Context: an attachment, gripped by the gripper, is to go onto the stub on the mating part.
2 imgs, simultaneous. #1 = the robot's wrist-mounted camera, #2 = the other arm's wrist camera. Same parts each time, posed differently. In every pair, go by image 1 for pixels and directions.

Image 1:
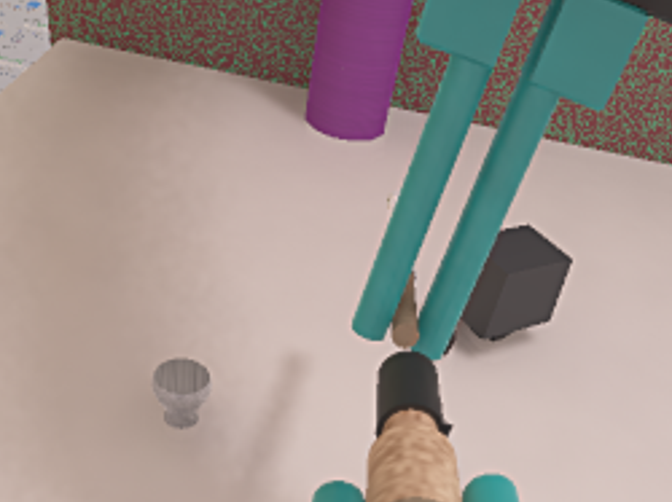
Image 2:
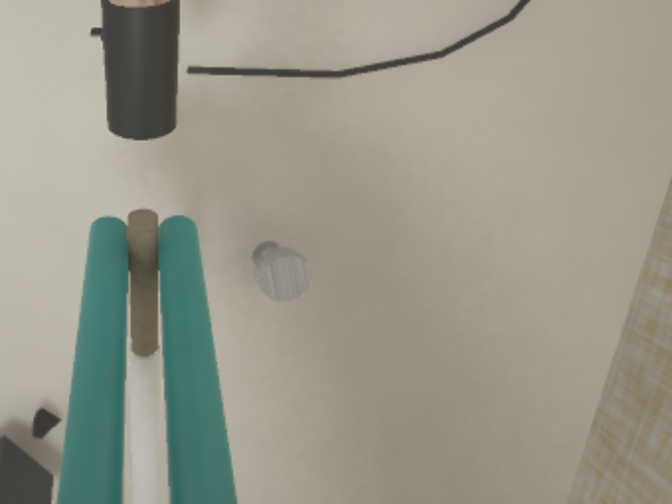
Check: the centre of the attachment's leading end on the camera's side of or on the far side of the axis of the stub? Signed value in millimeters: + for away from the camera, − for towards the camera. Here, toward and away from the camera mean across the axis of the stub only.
0.0
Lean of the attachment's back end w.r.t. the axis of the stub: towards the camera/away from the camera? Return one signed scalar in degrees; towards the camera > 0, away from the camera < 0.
0
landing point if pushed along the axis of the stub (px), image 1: [405, 336]
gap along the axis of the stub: 28.2 mm

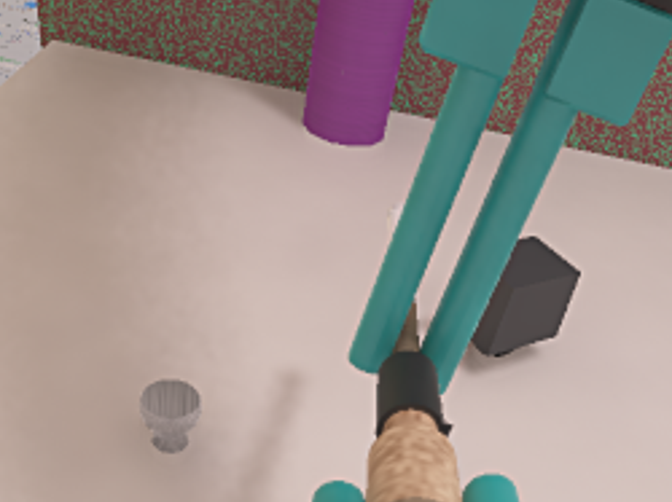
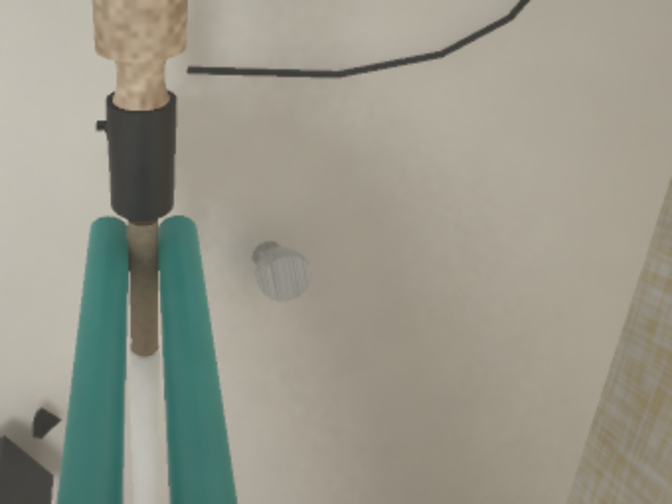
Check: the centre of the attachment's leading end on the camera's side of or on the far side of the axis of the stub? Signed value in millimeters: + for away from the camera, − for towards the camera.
0.2
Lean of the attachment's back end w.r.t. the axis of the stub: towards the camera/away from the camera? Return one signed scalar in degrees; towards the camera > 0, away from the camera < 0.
0
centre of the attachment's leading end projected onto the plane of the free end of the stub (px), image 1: [406, 370]
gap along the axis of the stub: 4.4 mm
